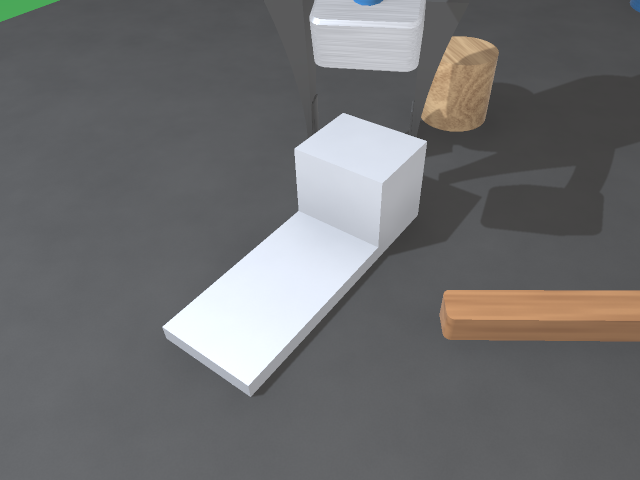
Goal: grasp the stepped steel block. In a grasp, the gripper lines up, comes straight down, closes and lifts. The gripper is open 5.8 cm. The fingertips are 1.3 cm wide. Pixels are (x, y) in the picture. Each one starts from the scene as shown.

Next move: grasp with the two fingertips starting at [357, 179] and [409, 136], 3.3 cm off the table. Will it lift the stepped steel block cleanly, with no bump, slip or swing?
No

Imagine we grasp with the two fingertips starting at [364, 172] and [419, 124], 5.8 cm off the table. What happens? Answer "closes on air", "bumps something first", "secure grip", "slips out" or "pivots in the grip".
closes on air
